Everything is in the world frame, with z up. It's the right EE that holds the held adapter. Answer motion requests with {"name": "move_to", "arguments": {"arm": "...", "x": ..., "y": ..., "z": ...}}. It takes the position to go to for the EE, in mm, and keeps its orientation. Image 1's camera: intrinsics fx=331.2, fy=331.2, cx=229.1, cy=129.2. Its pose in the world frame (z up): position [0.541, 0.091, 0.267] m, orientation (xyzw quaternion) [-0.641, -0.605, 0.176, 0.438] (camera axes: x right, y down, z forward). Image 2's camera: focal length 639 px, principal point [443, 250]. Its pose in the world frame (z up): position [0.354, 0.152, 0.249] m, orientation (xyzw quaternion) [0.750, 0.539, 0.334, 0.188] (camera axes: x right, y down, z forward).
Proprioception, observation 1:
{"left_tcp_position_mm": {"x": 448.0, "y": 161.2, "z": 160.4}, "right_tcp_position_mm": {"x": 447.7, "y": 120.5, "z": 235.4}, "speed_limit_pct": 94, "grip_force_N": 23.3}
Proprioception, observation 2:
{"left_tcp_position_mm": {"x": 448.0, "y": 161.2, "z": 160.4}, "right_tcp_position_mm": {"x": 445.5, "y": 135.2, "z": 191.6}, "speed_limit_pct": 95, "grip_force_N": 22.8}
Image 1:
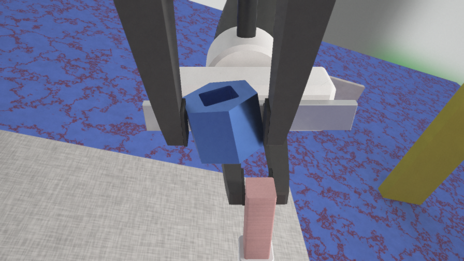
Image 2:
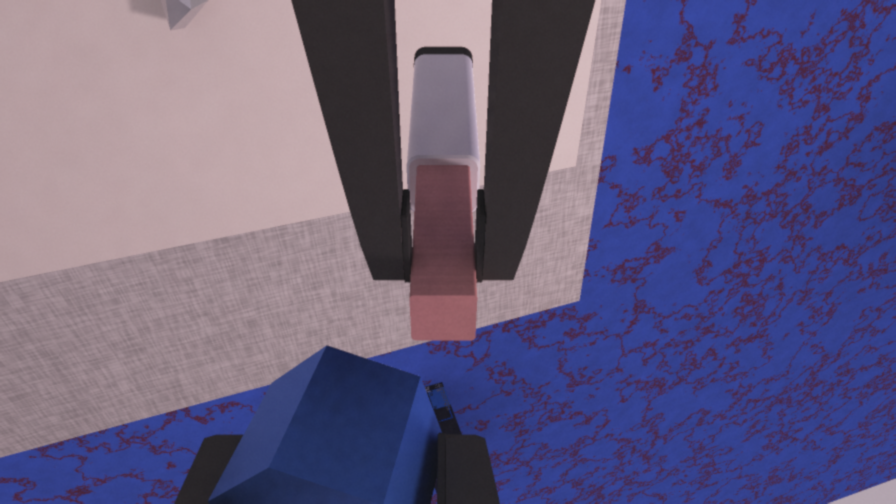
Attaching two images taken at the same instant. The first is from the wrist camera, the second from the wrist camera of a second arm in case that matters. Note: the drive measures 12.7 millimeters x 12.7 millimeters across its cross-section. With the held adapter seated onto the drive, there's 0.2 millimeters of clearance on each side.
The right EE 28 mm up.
{"name": "move_to", "arguments": {"arm": "right", "x": 445.5, "y": 135.2, "z": 219.6}}
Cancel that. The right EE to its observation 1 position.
{"name": "move_to", "arguments": {"arm": "right", "x": 447.7, "y": 120.5, "z": 235.4}}
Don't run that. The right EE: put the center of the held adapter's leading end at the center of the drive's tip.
{"name": "move_to", "arguments": {"arm": "right", "x": 451.8, "y": 154.2, "z": 174.7}}
